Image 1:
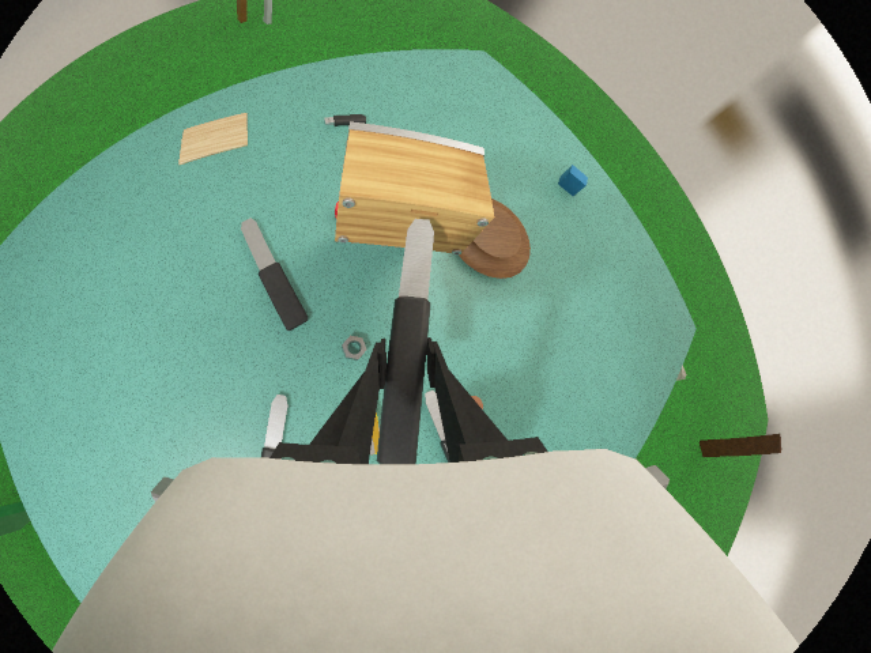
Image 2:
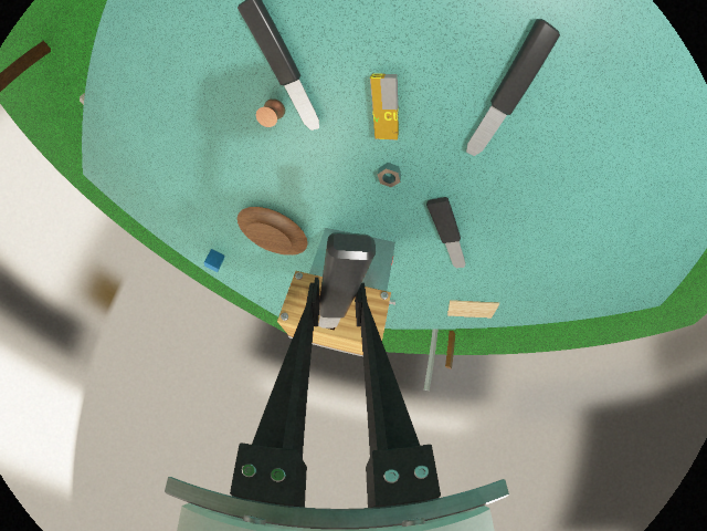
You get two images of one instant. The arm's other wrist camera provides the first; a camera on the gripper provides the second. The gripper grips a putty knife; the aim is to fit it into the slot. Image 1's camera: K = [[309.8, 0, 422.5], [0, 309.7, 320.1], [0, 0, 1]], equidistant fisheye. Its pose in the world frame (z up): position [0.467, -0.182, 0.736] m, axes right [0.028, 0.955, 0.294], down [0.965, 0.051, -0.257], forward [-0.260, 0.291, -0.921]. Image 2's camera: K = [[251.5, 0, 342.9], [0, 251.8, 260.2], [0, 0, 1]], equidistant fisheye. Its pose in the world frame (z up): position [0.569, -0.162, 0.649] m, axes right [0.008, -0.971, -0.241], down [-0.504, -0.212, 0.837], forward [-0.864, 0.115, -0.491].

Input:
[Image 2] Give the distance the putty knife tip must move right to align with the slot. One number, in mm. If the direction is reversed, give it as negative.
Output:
-0.9

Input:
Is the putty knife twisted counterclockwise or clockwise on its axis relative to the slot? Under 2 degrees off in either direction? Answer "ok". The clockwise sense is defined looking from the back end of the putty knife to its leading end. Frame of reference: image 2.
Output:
Counterclockwise

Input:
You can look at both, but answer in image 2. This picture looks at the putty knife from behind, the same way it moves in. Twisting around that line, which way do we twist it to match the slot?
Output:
Clockwise.

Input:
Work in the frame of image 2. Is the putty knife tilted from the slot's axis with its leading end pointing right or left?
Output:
Left

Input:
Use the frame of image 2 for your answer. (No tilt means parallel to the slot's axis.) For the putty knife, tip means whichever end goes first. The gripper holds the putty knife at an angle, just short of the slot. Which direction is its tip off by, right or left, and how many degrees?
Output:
Left, 6.5 degrees

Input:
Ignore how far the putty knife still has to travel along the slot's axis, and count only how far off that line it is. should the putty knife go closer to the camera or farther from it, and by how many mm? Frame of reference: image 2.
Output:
farther from the camera, 3.5 mm

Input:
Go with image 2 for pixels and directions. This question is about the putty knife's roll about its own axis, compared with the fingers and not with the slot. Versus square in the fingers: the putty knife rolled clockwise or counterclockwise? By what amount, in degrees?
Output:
Clockwise, 0.1 degrees

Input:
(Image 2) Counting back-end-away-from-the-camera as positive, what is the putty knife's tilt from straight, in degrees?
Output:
-3.1 degrees

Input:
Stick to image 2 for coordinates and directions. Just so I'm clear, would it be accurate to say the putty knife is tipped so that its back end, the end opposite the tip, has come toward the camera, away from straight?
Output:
Yes
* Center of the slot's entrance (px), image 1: (424, 212)
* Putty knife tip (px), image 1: (422, 219)
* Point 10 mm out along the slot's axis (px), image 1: (424, 227)
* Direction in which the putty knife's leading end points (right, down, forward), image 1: [0.09, -0.95, 0.29]
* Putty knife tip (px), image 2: (327, 327)
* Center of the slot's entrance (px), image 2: (325, 326)
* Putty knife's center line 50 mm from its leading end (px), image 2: (332, 309)
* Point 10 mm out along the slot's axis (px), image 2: (324, 322)
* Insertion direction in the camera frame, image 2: [-0.01, 0.50, 0.86]
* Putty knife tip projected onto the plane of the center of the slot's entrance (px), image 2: (327, 329)
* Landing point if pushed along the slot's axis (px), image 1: (421, 209)

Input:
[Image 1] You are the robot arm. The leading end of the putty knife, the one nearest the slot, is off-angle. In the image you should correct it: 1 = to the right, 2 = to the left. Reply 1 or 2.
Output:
2

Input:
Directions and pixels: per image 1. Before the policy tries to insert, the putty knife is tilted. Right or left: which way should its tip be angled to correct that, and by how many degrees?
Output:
Left, 6.8 degrees

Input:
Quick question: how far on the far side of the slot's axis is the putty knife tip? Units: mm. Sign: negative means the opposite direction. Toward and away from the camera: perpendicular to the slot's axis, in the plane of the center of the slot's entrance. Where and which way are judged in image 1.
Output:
-3.3

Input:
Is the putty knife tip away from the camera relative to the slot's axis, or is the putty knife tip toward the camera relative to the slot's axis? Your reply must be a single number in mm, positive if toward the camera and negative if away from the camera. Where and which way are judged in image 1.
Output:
3.3
